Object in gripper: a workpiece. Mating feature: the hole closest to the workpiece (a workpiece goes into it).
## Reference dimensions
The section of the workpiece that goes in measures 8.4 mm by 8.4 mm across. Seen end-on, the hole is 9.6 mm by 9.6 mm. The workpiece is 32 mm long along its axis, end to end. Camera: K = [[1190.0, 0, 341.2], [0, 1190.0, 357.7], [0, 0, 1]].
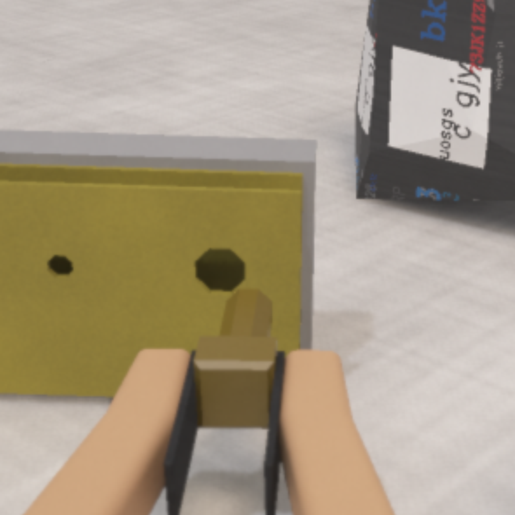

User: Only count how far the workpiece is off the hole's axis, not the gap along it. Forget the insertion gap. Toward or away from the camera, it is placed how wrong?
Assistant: Too far away from the camera
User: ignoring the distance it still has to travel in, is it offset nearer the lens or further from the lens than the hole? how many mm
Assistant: further from the lens, 0.6 mm
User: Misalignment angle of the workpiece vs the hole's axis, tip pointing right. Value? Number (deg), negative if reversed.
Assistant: 0
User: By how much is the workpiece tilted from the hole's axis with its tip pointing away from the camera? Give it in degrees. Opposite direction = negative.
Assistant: 0
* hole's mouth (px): [220, 271]
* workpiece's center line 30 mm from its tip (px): [235, 392]
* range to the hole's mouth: 23.0 cm
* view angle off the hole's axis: 25°
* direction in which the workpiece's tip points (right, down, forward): [0.01, -0.48, 0.88]
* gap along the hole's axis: 12.0 mm
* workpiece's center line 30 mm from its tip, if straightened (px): [235, 391]
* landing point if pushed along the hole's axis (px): [254, 281]
